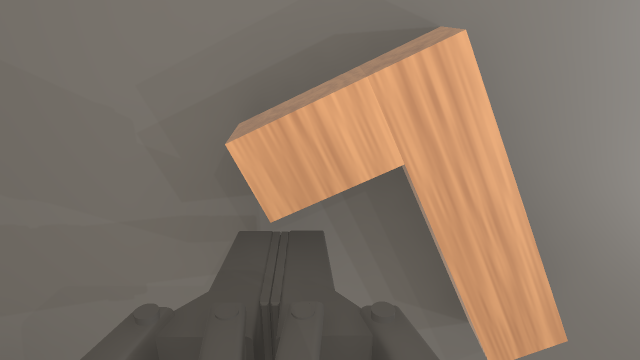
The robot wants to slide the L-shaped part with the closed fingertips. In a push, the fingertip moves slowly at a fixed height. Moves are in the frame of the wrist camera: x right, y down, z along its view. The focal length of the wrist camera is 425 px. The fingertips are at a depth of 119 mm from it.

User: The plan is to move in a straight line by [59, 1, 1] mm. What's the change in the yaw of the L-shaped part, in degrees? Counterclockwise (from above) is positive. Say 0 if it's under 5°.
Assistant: 26
